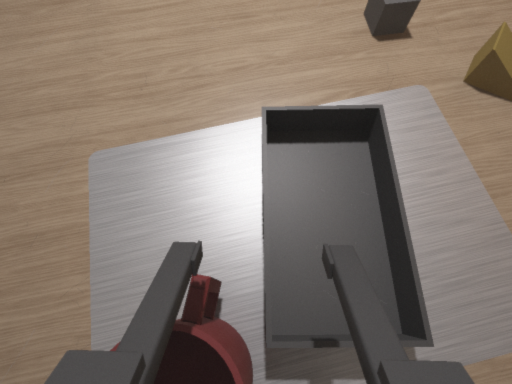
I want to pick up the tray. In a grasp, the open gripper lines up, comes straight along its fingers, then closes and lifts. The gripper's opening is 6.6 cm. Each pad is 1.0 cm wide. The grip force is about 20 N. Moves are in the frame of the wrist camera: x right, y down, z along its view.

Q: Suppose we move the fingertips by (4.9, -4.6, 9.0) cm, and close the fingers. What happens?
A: A finger hits the tray on the way in.

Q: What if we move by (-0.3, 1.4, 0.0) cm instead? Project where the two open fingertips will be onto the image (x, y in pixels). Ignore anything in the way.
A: (196, 272) and (316, 275)

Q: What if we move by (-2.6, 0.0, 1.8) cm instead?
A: (166, 242) and (273, 244)
